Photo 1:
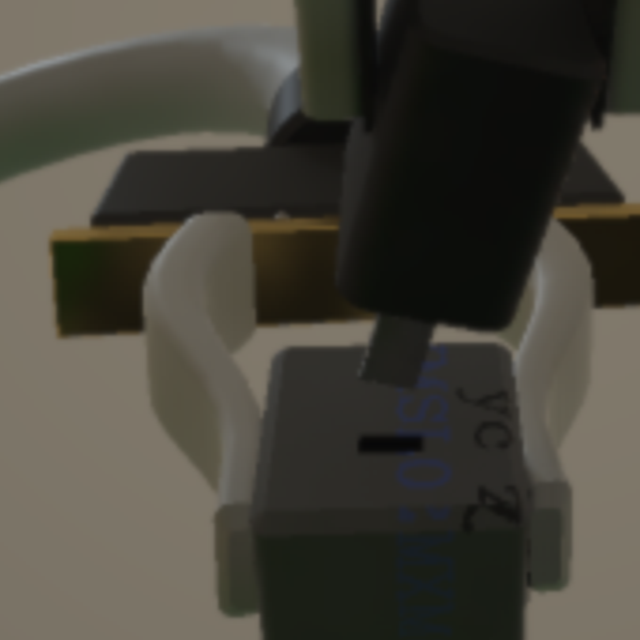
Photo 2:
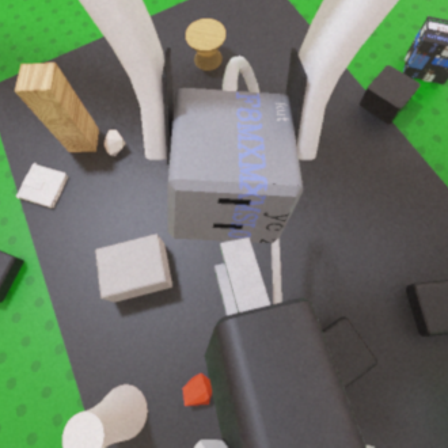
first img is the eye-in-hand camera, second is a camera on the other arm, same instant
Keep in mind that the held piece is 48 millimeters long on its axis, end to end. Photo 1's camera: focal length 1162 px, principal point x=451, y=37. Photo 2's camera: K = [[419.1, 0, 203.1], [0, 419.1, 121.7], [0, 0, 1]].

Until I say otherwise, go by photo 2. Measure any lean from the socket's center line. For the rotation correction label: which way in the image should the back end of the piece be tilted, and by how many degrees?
Left, 14°
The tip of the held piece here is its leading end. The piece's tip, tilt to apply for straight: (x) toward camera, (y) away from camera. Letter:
y
